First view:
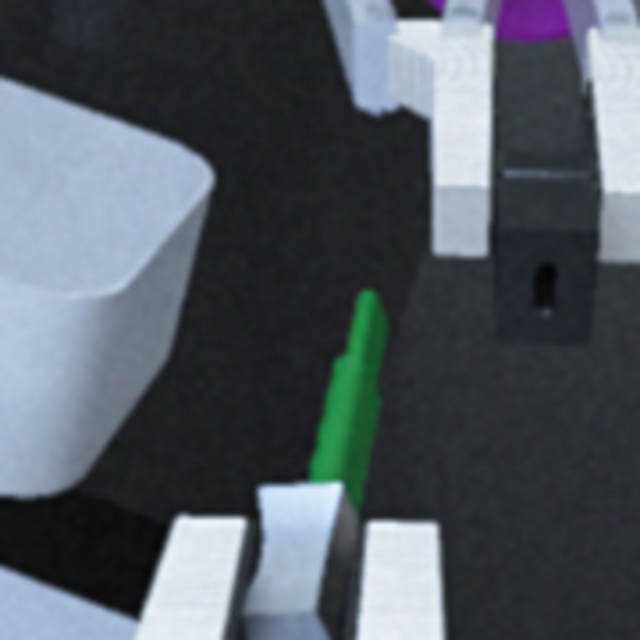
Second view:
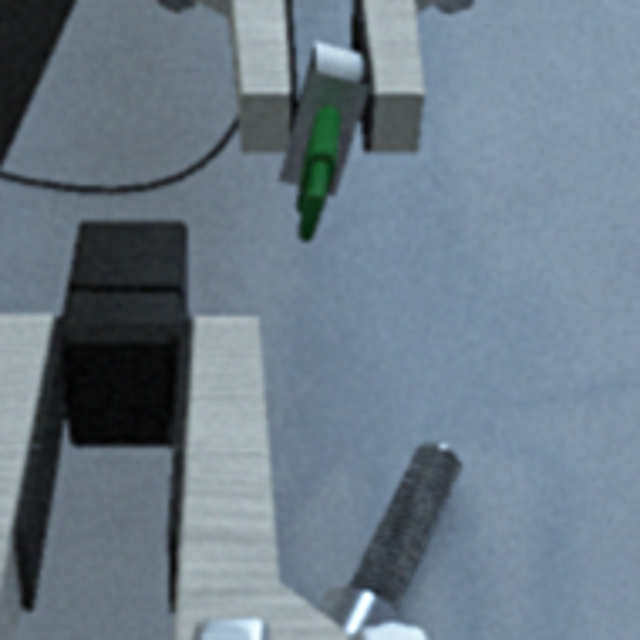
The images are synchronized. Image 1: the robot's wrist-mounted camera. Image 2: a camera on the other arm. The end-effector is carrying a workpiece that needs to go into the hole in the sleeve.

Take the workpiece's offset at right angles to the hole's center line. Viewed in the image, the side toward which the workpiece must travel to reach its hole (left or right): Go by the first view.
Right
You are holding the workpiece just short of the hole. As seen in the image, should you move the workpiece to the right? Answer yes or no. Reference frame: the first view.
Yes
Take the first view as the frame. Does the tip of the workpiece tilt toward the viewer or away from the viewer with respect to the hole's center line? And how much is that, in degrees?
toward, 11 deg
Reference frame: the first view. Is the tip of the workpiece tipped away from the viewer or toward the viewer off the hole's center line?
toward
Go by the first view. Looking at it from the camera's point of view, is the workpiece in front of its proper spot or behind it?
front
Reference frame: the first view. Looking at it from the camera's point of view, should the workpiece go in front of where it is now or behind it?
behind
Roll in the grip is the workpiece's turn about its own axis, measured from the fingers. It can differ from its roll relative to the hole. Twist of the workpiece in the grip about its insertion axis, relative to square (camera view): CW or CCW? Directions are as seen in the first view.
CCW
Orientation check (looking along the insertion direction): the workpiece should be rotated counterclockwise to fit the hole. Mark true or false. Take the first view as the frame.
False
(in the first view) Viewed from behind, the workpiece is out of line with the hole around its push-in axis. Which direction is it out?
Counterclockwise
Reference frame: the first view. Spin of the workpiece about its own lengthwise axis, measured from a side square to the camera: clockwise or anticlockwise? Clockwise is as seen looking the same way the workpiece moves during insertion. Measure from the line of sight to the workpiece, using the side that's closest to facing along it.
anticlockwise
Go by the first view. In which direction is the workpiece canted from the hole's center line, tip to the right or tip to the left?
right
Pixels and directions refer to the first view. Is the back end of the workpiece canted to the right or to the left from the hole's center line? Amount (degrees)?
left, 5 deg
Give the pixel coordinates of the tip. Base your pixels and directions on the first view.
[373, 310]
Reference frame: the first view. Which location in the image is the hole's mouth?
[546, 288]
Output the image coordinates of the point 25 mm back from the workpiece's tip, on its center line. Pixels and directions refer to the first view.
[343, 451]
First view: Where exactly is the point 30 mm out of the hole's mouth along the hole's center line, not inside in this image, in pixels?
[550, 418]
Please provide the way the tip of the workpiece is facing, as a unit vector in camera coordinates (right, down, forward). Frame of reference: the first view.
[0.11, -0.78, 0.62]
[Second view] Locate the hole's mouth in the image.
[135, 282]
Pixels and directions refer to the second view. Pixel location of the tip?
[310, 218]
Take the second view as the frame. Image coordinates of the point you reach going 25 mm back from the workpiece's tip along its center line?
[319, 160]
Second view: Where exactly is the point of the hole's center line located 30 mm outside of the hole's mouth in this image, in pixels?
[149, 169]
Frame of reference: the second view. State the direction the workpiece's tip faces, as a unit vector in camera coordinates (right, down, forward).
[-0.07, 0.42, -0.90]
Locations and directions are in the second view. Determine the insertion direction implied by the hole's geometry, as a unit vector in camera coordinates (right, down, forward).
[0.01, 0.59, -0.81]
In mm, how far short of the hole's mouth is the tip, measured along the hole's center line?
11.6 mm
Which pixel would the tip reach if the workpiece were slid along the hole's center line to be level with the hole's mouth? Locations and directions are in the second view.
[313, 265]
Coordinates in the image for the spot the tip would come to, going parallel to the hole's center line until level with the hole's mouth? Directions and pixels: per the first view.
[379, 264]
